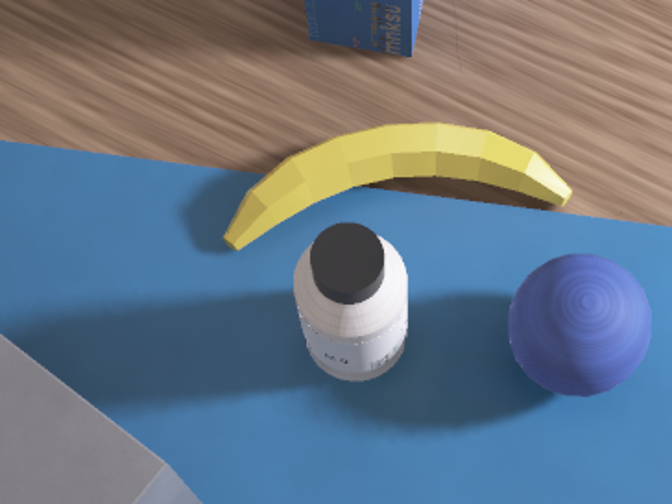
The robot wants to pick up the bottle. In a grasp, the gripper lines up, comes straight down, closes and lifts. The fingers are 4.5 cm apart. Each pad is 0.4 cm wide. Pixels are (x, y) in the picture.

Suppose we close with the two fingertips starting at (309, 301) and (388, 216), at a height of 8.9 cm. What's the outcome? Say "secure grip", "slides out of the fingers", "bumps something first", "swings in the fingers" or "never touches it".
secure grip
